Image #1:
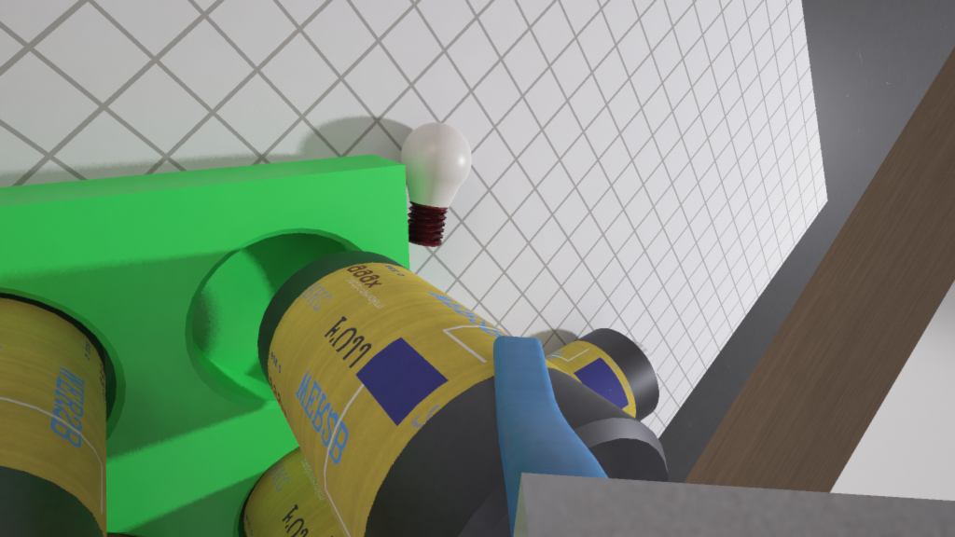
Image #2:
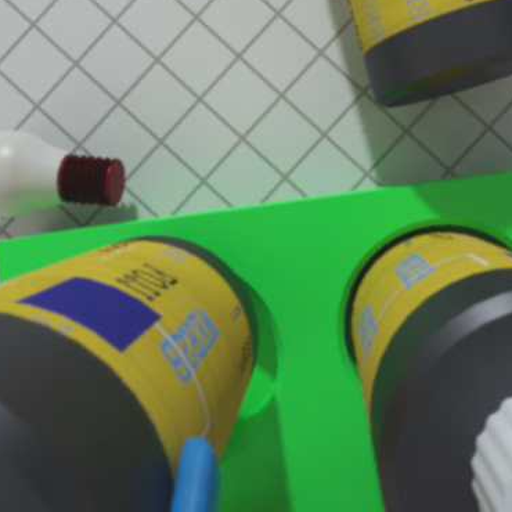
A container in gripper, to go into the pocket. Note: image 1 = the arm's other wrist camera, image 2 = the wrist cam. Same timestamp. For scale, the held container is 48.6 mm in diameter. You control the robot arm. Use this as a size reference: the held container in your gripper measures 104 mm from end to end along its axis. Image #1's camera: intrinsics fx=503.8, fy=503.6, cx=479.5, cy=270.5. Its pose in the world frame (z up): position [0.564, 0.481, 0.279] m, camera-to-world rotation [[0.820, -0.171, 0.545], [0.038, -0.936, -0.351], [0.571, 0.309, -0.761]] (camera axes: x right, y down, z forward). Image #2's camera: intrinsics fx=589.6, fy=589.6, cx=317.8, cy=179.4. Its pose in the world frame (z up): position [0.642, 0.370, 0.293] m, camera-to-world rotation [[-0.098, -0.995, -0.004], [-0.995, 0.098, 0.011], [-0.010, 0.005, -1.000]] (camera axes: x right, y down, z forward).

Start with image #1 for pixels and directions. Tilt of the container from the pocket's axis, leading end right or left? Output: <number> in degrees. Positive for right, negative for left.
+1
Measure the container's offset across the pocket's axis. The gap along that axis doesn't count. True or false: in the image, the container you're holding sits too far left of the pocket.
False
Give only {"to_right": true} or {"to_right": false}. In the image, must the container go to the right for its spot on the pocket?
{"to_right": false}
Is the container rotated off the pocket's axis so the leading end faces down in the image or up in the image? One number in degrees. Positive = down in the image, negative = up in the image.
+1
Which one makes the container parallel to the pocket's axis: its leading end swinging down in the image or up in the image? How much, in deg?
1° up
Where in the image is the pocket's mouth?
[296, 322]
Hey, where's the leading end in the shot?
[346, 330]
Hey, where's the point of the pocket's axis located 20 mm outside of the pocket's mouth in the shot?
[318, 351]
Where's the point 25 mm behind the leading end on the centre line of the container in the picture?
[381, 368]
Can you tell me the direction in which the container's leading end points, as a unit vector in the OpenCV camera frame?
[-0.56, -0.30, 0.78]
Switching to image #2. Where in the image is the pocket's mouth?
[174, 364]
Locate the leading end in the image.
[159, 335]
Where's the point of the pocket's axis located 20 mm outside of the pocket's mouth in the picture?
[152, 392]
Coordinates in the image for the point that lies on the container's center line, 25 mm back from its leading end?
[121, 371]
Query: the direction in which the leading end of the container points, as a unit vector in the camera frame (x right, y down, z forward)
[0.03, -0.02, 1.00]
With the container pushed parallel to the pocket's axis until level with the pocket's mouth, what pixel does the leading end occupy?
[171, 323]
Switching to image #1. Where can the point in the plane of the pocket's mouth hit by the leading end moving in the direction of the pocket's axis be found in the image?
[332, 315]
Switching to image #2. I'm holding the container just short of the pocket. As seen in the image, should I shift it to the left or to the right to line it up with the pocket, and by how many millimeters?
To the right, 0.8 mm
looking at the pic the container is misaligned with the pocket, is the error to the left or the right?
to the left
